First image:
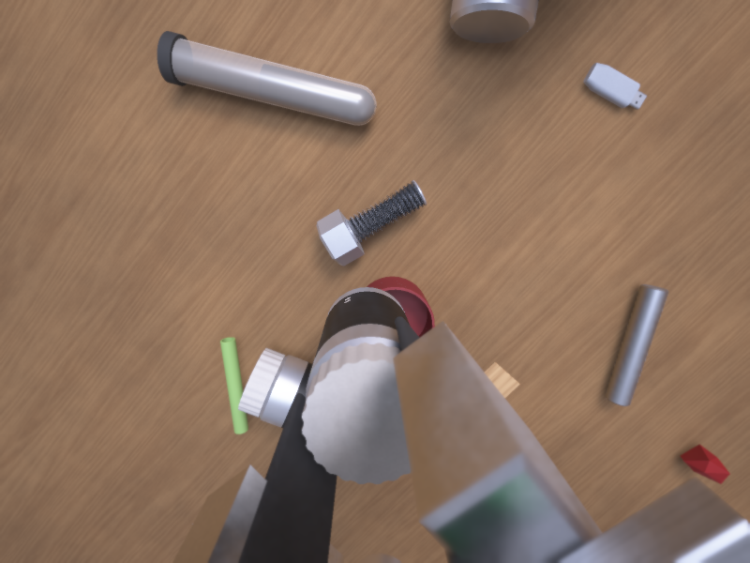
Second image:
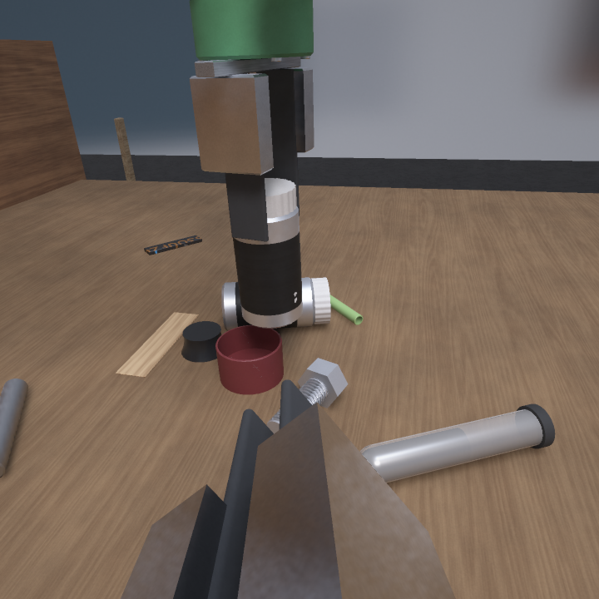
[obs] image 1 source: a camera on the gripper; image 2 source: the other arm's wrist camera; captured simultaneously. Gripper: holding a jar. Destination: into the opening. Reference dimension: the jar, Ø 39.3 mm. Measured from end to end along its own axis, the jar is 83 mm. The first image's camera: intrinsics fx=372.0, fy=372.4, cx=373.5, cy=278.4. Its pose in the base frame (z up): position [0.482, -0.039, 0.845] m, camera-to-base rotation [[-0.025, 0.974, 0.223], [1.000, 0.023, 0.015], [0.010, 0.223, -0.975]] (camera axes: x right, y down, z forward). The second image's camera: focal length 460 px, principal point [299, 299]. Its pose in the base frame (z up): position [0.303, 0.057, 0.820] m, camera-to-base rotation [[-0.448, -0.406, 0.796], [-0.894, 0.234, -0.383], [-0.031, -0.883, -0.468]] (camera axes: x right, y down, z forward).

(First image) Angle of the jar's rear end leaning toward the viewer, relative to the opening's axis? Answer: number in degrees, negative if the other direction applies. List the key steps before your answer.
Leading end at [366, 325]
50 mm back along its center line: [368, 370]
If it were straight, that would be at [365, 374]
The difference has a component of 3.2 px toward the viewer
At about 2.59 px/mm, that's 3.2 / 2.59 = 1.2 mm
Its rear end leans asin(1.2 / 50) = 1° that way, so its leading end points away from the viewer
Answer: +1
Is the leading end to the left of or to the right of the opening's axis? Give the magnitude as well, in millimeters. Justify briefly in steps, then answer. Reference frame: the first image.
Leading end at [366, 325], opening at [394, 326]
Gap along the axis ≈ 21.4 mm
Pushed straight in, it lands at [366, 312]
Its miss has a component of 26.4 px to the left
Scale that way ≈ 1.83 px/mm
Offset = 26.4 / 1.83 = 14.4 mm
Answer: left, 14.4 mm
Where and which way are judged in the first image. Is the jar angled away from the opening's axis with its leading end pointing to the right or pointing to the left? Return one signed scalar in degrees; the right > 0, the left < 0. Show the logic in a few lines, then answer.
Leading end at [366, 325]
50 mm back along its center line: [368, 370]
If it were straight, that would be at [365, 374]
The difference has a component of 3.9 px to the right
At about 2.81 px/mm, that's 3.9 / 2.81 = 1.4 mm
Its rear end leans asin(1.4 / 50) = 2° that way, so its leading end points to the left
Answer: -2
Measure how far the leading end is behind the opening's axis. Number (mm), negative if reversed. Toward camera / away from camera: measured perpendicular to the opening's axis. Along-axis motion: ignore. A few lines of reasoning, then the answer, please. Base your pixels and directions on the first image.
The first image: leading end at [366, 325], opening at [394, 326]
The second image: leading end at [272, 313], opening at [248, 341]
Let g be the gap along the axis, d the offset away from the first image's camera, and s the offset to the right in the first image
s ≈ -14.4 mm
In the first image it looks -2.7 mm out along the axis: 0.35 g + 0.93 d + 0.09 s = -2.7
In the second image it looks 16.5 mm out along the axis: 0.84 g + 0.49 d - 0.22 s = 16.5
Solving: g = 21.5 mm, d = -9.6 mm
Answer: -9.6
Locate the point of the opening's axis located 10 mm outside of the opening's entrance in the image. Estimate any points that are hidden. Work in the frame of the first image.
[395, 333]
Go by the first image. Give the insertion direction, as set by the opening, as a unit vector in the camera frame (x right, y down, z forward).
[-0.01, -0.22, 0.97]
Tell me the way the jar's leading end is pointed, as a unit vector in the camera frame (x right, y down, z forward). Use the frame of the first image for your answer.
[-0.04, -0.20, 0.98]
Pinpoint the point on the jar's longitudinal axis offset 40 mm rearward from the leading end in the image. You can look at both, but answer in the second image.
[268, 257]
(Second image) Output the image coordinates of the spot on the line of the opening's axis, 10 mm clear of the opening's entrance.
[247, 329]
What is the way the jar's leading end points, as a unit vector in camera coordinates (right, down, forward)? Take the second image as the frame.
[0.04, 0.87, 0.50]
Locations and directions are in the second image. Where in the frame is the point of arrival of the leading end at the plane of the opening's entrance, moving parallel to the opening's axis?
[274, 341]
